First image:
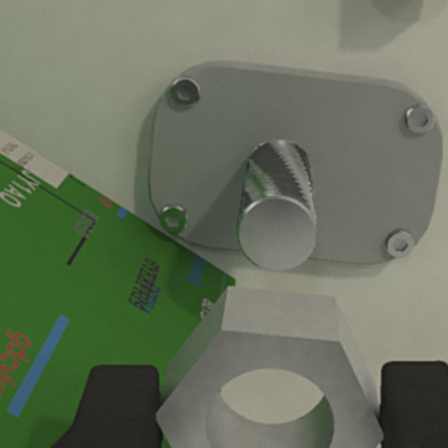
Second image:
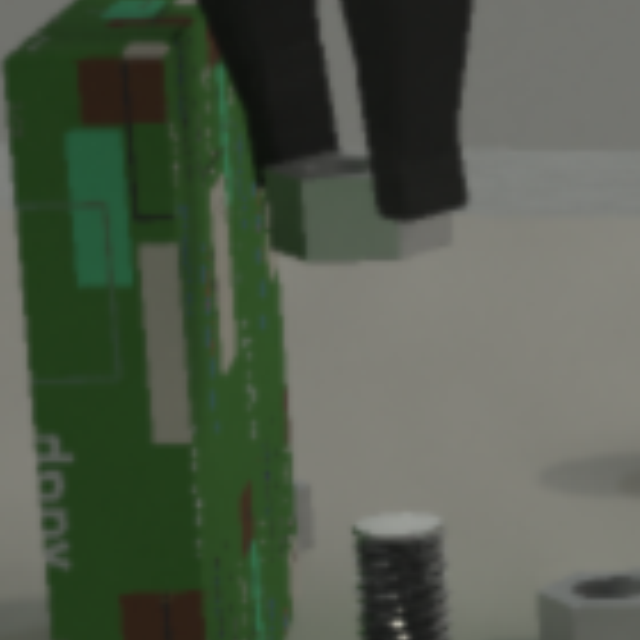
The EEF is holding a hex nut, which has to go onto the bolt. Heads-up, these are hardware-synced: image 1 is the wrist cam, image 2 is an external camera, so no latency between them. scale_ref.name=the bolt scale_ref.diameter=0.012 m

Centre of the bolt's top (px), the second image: [398, 523]
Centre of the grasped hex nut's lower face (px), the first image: [272, 372]
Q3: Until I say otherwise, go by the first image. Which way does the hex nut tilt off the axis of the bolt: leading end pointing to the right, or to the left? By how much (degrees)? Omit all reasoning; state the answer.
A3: 0°
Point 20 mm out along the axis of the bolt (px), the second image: [388, 367]
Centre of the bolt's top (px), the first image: [276, 234]
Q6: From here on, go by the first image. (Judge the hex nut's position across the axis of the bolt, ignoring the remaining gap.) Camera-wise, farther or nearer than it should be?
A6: Farther
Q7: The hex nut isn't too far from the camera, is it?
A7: Yes, it is.
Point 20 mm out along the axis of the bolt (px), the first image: [275, 291]
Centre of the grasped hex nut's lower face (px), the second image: [361, 247]
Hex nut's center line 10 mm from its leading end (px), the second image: [356, 166]
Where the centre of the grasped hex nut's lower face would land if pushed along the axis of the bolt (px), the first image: [275, 251]
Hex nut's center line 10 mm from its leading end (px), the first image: [270, 425]
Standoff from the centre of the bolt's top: 35.4 mm
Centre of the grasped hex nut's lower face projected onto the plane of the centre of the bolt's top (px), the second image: [379, 527]
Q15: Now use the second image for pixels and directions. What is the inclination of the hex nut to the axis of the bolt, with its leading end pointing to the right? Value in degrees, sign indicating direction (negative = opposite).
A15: 1
